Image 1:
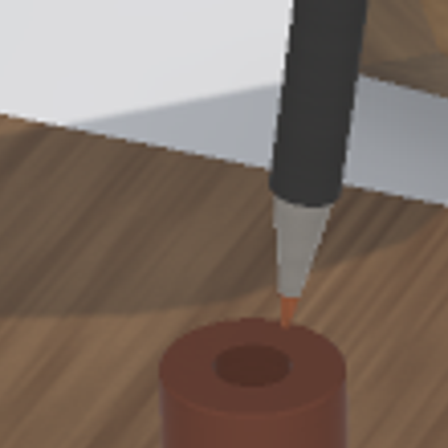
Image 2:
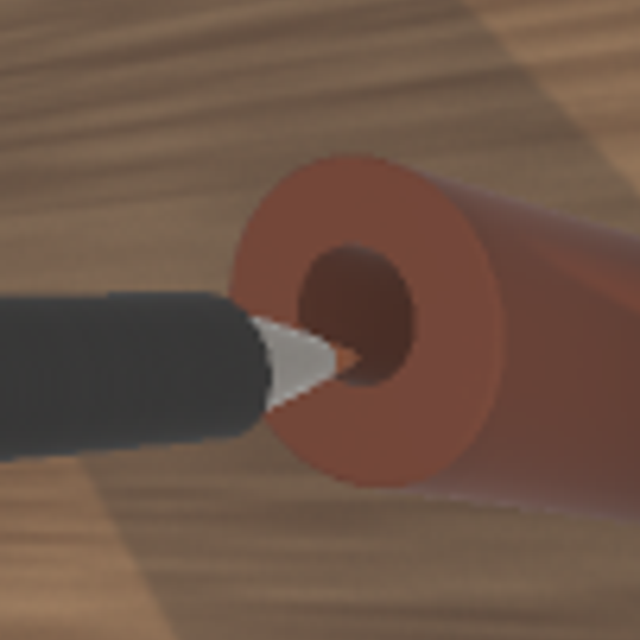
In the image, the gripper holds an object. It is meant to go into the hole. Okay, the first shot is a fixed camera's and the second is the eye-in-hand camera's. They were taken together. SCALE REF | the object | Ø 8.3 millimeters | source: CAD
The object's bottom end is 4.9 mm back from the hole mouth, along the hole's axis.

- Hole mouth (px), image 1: (252, 365)
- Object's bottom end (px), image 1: (285, 326)
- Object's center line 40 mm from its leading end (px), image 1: (328, 19)
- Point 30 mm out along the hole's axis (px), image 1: (246, 138)
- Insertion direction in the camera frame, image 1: [-0.05, 0.79, 0.61]
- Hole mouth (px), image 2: (355, 314)
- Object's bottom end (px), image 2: (351, 357)
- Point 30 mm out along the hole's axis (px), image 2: (92, 256)
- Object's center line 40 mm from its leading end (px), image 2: (5, 376)
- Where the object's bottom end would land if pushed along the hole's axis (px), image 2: (390, 364)
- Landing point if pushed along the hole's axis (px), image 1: (286, 362)
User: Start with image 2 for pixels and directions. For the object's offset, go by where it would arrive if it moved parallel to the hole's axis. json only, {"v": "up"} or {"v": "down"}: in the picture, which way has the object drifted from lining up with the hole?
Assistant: {"v": "down"}
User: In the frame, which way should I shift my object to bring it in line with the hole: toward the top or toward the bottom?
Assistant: top
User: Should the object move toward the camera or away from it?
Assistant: away
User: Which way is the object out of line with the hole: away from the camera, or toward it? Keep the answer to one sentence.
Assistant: It is out of line toward the camera.
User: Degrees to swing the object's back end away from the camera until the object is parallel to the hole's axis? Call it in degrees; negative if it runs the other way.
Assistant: 5
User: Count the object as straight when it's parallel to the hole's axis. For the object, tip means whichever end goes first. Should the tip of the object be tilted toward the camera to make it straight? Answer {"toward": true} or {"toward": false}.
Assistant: {"toward": true}
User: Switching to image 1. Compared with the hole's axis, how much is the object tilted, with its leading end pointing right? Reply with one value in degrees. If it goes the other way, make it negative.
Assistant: -8
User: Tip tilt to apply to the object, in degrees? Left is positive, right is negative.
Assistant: -8°
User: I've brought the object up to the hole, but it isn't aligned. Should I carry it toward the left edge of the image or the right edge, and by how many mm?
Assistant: The left edge, 3.9 mm
